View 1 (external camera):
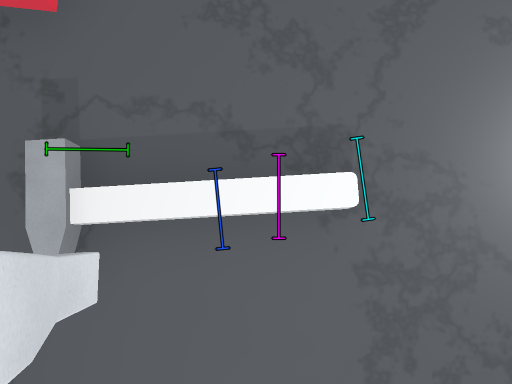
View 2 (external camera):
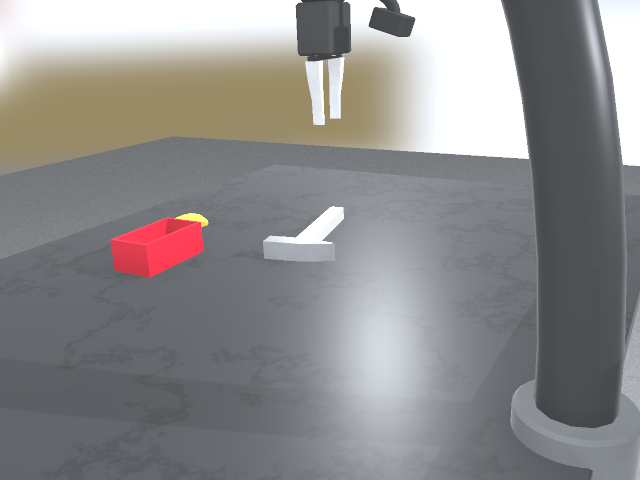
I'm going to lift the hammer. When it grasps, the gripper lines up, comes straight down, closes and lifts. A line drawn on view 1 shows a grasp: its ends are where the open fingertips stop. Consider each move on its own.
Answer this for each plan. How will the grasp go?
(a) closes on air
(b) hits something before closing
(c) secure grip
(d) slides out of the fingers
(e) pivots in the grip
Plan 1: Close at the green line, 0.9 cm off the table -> b
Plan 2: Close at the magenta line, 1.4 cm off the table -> e
